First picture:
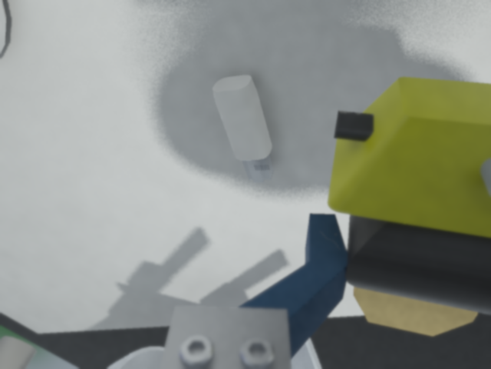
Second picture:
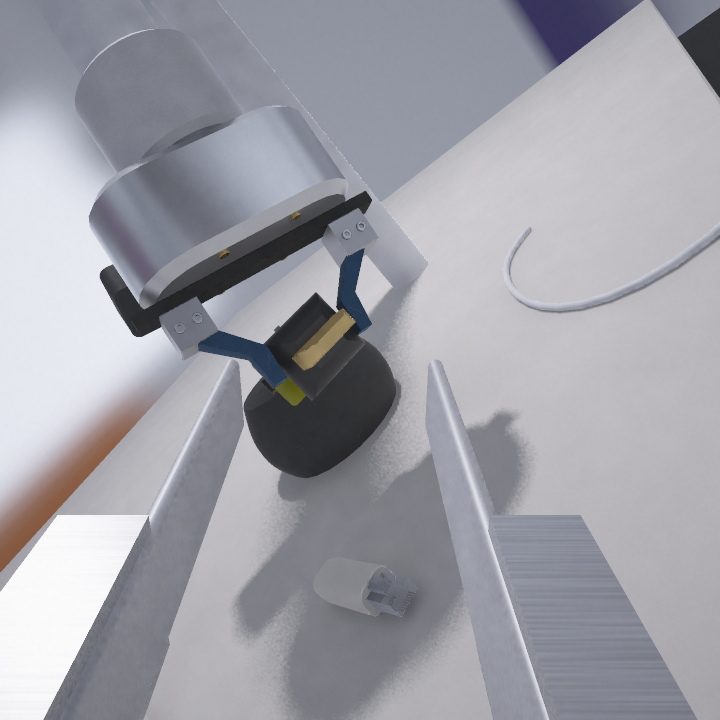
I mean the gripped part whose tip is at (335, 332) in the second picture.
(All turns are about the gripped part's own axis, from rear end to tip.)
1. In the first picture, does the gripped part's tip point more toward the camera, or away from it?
away
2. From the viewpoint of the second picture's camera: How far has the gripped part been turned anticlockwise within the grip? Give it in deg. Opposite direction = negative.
14
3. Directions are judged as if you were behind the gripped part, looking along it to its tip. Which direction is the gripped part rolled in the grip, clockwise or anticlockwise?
clockwise
